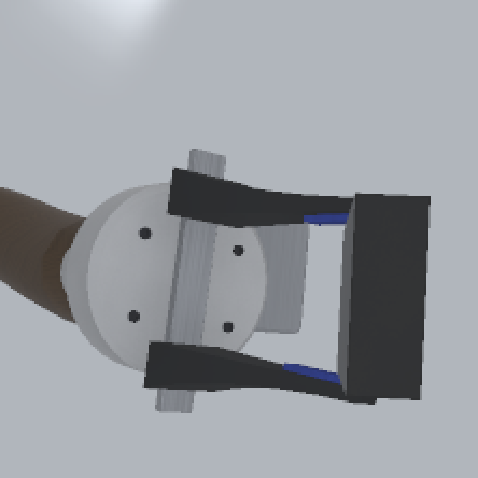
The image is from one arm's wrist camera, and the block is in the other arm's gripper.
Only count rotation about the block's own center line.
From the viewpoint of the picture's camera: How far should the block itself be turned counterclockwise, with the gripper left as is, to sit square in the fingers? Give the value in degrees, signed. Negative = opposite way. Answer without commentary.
-5.0
